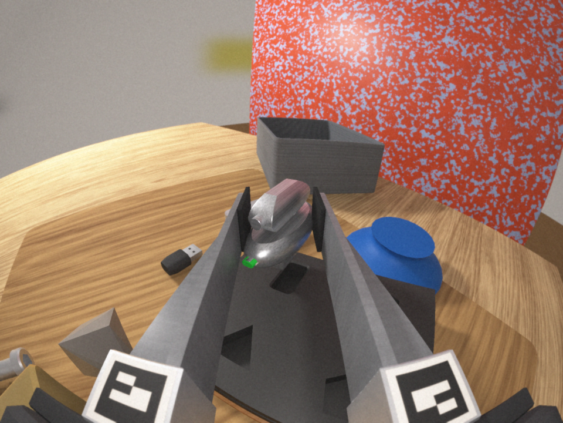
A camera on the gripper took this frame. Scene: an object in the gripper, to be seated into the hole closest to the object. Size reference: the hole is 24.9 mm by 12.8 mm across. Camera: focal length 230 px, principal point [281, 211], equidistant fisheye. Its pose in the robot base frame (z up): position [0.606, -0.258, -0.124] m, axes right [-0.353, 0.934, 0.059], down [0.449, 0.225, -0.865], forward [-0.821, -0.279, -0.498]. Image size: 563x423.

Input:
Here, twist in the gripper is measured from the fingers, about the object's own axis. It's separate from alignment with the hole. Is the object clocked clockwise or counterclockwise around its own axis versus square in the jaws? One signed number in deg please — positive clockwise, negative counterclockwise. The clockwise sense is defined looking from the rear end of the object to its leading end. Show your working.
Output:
Across its leading end, its midline runs from [275, 252] to [292, 258]
Square in the fingers, that would run from [274, 255] to [293, 255]
So it's rolled about 29° clockwise
Answer: 29
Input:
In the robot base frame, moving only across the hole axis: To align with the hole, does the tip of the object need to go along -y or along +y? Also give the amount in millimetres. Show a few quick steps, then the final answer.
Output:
Move right ≈ 3.7 mm, along [-0.33, 0.94, 0.07]
Move farther from the camera ≈ -3.8 mm, along [-0.94, -0.33, -0.04]
y: 3.7 × 0.94 + -3.8 × -0.33 = 4.7 mm
Answer: +y, 4.7 mm
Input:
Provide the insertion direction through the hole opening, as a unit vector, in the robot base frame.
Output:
[0.01, 0.08, -1.00]
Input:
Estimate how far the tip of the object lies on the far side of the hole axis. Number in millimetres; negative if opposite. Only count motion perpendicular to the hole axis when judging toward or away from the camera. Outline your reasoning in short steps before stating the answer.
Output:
Leading end at [283, 255], hole at [290, 276]
Gap along the axis ≈ 12.0 mm
Pushed straight in, it lands at [284, 271]
Its miss has a component of 4.5 px farther from the camera
Scale that way ≈ 1.17 px/mm
Offset = 4.5 / 1.17 = 3.8 mm
Answer: 3.8
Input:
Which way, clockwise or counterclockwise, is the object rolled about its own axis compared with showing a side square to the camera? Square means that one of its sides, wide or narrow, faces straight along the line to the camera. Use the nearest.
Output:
Clockwise
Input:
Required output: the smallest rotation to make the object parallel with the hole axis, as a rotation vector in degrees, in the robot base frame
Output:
[0, -1, 0]
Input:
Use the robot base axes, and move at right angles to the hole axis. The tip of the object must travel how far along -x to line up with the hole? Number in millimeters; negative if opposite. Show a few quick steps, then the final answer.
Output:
Move right ≈ 3.7 mm, along [-0.33, 0.94, 0.07]
Move farther from the camera ≈ -3.8 mm, along [-0.94, -0.33, -0.04]
x: 3.7 × -0.33 + -3.8 × -0.94 = 2.4 mm
Answer: -2.4
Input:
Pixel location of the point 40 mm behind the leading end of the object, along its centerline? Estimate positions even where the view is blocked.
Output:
[282, 188]
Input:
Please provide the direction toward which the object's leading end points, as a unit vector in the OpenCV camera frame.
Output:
[0.03, 0.88, 0.48]
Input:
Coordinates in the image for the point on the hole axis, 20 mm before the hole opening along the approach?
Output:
[290, 248]
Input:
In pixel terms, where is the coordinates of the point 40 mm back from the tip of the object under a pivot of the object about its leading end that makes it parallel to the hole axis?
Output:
[283, 188]
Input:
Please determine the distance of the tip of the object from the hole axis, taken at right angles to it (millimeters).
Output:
5.3 mm
